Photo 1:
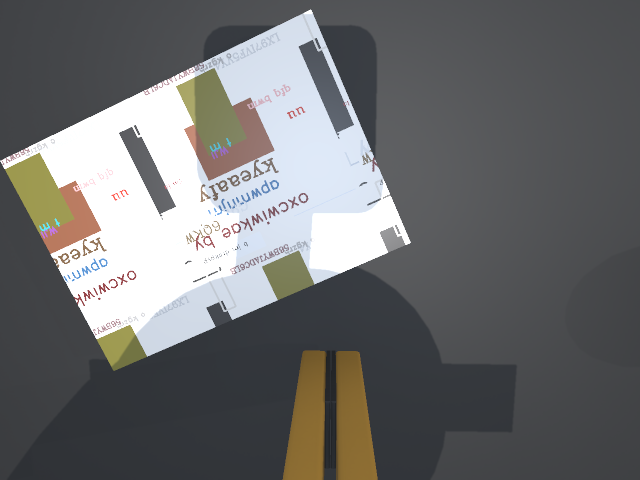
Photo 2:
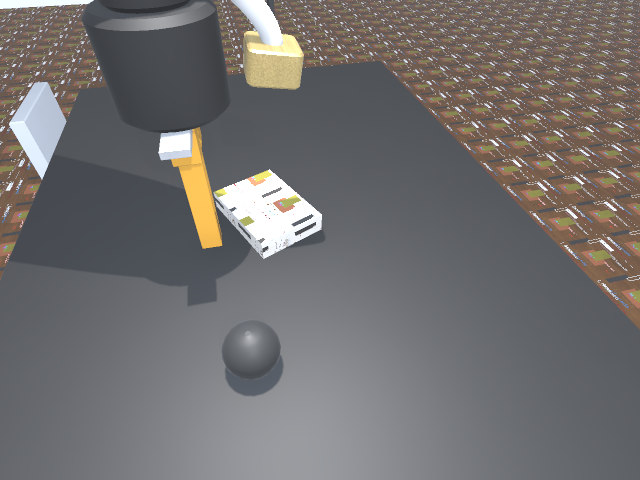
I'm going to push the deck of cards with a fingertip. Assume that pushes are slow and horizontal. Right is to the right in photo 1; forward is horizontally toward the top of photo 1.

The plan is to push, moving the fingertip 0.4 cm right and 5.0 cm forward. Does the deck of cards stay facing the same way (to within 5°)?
No

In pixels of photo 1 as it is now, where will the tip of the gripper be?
(344, 214)

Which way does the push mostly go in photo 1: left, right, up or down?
up

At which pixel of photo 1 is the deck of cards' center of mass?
(214, 199)
